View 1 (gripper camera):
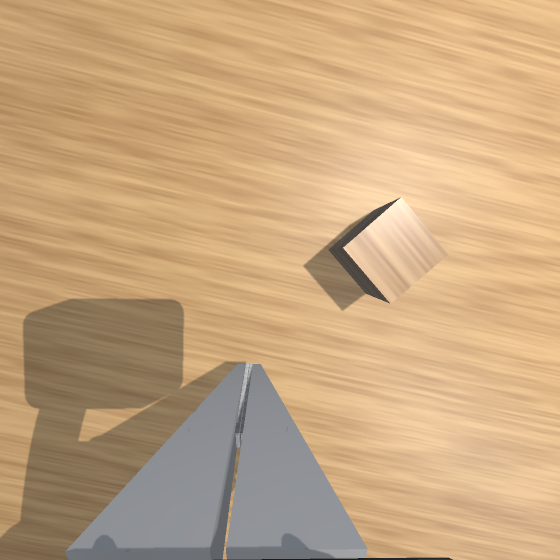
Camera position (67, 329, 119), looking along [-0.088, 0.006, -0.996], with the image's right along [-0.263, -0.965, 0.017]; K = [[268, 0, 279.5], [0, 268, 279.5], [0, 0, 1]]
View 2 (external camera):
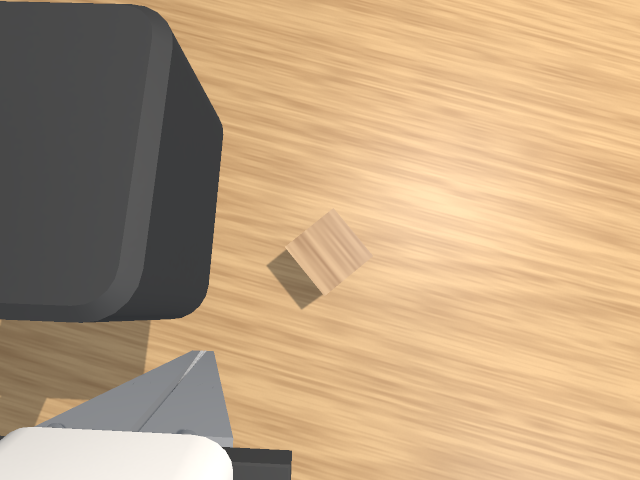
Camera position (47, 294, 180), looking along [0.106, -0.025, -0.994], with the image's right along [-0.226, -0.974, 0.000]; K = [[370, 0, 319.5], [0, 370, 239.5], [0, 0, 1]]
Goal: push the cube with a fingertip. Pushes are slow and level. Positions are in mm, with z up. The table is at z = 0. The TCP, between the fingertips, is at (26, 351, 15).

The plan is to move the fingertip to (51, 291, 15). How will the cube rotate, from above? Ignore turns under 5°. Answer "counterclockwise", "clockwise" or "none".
counterclockwise

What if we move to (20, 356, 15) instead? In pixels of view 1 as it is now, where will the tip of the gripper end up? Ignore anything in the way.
(240, 387)

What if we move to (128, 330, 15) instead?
(229, 97)

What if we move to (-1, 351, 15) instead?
(267, 429)

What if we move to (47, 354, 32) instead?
(217, 336)
